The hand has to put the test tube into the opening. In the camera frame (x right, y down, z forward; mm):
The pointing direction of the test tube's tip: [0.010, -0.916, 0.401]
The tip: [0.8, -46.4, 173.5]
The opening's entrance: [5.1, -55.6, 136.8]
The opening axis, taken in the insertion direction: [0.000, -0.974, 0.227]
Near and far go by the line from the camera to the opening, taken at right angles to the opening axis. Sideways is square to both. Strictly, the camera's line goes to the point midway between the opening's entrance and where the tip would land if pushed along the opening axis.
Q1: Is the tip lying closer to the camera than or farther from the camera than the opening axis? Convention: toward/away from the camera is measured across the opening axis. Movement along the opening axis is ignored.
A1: Farther
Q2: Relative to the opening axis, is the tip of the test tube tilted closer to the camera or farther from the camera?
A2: Farther
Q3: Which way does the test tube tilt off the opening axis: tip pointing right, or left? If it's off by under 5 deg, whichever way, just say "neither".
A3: neither
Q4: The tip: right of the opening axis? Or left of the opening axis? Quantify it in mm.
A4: 5.1 mm left
